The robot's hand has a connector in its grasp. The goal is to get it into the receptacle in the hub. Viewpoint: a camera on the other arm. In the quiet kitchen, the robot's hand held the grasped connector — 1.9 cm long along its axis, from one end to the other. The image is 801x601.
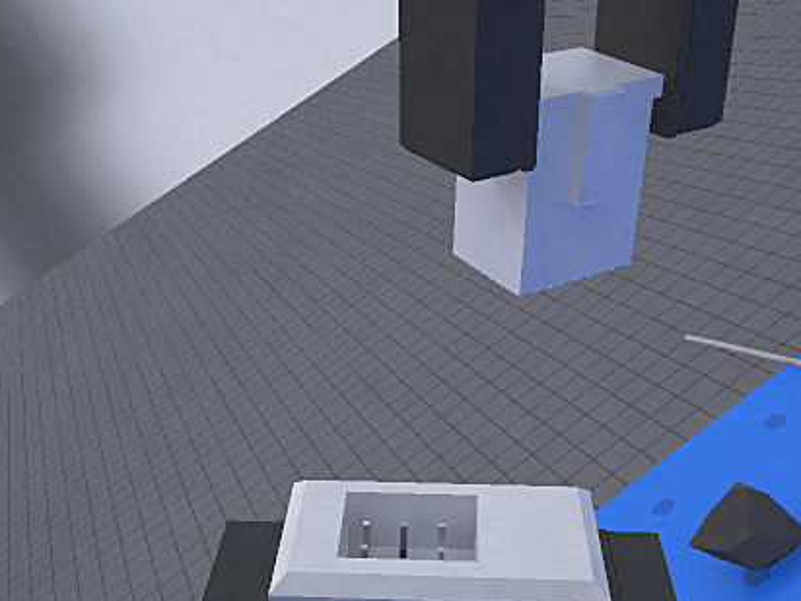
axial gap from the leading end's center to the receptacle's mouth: 28.9 mm

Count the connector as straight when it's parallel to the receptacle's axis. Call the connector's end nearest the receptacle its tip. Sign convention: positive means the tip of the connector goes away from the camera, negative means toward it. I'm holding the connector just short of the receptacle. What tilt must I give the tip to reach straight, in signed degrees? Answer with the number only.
-2
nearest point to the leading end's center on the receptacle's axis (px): (410,284)
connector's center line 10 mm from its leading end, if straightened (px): (546,166)

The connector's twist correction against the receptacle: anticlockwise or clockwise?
The twist correction is clockwise.

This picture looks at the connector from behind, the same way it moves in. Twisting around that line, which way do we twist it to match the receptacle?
Clockwise.
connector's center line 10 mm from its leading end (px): (549,167)
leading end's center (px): (541,260)

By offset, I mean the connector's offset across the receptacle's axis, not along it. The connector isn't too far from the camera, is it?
Yes, it is.

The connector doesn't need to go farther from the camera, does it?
No, it doesn't.
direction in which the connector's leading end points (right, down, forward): [-0.01, 0.87, 0.49]

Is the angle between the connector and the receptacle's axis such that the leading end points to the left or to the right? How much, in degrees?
left, 1 deg
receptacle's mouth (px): (409,525)
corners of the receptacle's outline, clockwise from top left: (346,491), (477,495), (479,561), (336,557)
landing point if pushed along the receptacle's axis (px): (526,494)

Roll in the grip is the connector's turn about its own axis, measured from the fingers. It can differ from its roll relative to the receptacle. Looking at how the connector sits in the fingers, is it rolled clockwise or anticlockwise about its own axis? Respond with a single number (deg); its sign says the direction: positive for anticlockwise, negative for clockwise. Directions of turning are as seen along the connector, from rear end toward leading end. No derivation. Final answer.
0
